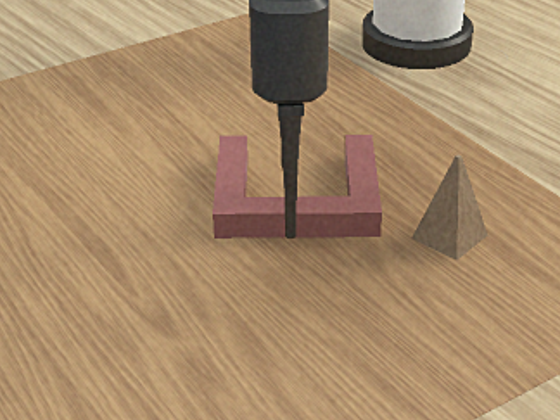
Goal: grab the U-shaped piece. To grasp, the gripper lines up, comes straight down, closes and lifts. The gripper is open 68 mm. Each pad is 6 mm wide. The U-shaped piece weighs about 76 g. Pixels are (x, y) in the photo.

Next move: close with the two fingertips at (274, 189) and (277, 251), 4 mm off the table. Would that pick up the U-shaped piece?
Yes.
